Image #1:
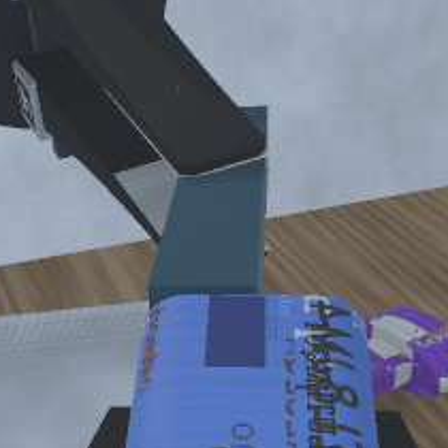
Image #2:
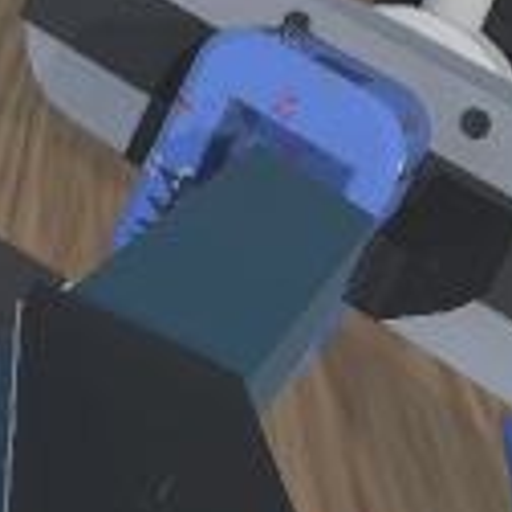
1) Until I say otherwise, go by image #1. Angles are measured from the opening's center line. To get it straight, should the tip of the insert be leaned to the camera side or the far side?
Lean it 13° to the far side.
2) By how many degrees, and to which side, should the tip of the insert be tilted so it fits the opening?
2° to the right
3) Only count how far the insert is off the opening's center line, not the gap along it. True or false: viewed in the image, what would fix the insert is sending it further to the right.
True
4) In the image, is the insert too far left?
Yes
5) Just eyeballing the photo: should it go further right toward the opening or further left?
It should go further right.
